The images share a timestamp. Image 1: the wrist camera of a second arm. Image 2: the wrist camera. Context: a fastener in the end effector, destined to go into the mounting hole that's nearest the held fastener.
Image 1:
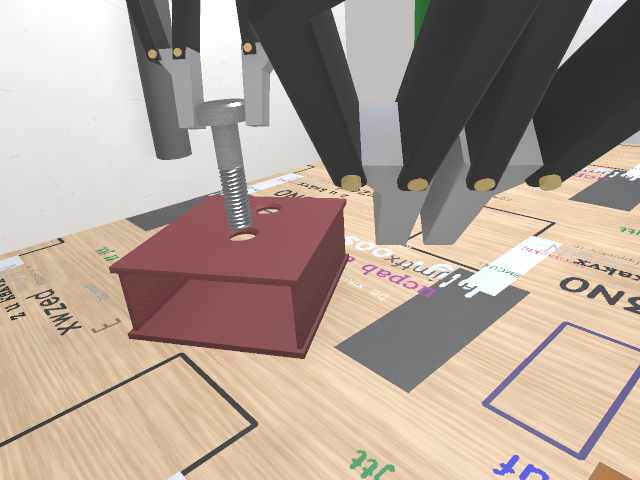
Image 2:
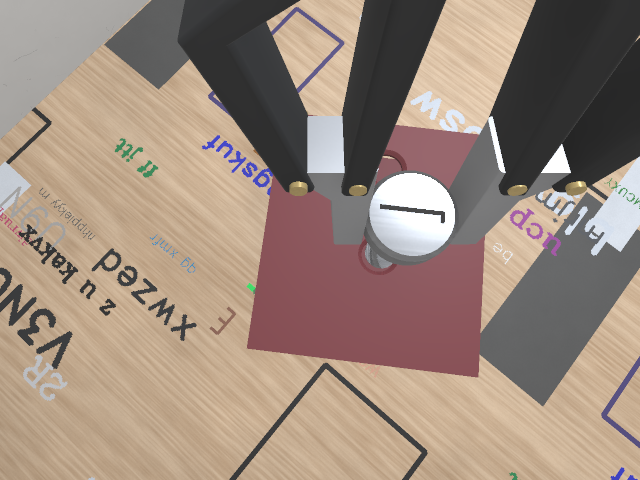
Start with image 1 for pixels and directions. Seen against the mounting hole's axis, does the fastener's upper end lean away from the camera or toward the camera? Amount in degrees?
0°
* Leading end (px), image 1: [240, 225]
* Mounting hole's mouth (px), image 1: [242, 233]
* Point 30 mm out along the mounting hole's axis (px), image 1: [235, 189]
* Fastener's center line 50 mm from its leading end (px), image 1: [228, 148]
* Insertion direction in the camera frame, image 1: [0.06, 0.91, 0.41]
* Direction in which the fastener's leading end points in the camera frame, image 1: [0.08, 0.91, 0.41]
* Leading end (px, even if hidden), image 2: [380, 253]
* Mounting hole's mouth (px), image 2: [378, 254]
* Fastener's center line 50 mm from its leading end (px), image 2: [397, 231]
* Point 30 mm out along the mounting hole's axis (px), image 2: [388, 243]
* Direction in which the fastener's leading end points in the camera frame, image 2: [0.01, 0.19, 0.98]
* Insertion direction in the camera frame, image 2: [-0.01, 0.19, 0.98]
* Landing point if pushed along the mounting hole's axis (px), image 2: [378, 254]
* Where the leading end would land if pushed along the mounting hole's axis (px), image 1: [241, 233]
